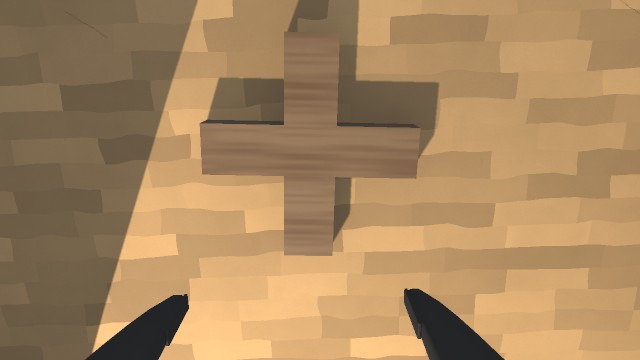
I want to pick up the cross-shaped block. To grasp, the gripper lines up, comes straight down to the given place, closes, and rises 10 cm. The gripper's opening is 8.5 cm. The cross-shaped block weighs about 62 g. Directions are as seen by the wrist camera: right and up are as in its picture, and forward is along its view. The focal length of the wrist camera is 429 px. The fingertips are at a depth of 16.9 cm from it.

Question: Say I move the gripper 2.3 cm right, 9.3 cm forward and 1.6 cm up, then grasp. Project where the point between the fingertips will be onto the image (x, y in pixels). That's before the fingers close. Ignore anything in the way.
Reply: [342, 229]

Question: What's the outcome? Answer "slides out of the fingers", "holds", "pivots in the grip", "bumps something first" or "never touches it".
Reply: holds

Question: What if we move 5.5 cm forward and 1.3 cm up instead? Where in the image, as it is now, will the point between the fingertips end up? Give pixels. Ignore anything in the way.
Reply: [302, 244]

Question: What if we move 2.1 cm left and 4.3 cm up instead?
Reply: [244, 190]

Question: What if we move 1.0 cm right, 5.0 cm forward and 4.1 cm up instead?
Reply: [321, 190]

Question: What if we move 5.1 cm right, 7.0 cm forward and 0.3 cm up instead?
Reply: [394, 258]

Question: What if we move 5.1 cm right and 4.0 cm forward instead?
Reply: [404, 275]

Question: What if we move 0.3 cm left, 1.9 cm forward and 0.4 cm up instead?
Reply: [292, 276]
